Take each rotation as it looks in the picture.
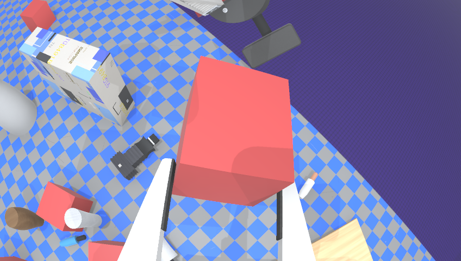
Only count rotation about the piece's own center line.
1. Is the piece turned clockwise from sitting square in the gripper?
yes
